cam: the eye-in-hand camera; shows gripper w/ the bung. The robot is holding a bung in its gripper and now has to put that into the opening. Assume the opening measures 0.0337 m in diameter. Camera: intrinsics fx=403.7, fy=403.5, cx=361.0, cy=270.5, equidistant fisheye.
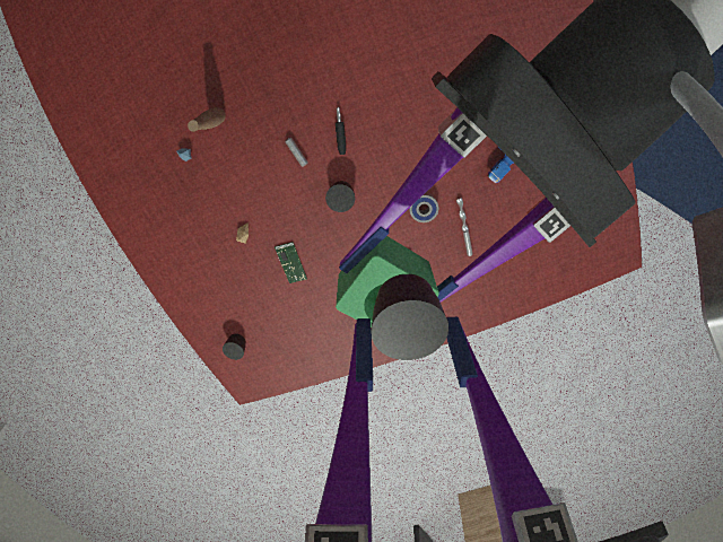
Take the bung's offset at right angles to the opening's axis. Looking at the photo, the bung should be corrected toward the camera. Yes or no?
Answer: No
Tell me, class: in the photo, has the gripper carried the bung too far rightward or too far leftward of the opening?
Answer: It has carried it too far rightward.
